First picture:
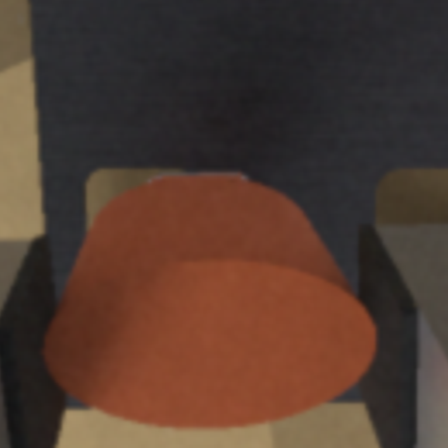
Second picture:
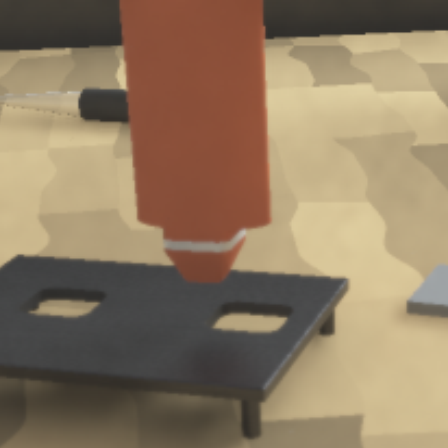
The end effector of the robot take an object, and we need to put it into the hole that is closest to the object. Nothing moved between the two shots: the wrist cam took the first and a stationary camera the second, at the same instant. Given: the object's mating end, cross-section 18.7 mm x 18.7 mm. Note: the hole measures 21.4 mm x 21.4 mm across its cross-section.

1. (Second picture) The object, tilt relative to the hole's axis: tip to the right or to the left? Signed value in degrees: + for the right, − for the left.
0
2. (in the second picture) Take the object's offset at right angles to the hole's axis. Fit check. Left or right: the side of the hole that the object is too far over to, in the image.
Left
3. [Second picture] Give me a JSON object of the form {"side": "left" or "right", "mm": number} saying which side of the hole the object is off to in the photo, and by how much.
{"side": "left", "mm": 11.0}
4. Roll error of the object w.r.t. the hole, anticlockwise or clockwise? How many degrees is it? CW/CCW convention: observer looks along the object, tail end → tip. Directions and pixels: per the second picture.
Anticlockwise, 1°
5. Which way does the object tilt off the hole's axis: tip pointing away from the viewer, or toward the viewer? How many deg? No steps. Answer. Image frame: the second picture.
Toward, 1°
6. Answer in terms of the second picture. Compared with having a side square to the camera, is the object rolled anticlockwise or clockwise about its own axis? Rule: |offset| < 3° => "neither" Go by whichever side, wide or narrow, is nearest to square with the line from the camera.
Clockwise
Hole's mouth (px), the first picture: (142, 225)
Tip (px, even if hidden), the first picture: (199, 219)
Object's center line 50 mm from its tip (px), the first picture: (205, 275)
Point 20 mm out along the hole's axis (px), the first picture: (138, 242)
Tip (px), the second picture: (207, 276)
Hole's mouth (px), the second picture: (249, 316)
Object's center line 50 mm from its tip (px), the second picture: (195, 87)
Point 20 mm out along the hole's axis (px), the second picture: (246, 245)
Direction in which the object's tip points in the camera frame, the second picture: [0.04, 0.88, 0.47]
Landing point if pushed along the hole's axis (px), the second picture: (209, 317)
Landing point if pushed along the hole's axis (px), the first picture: (198, 210)
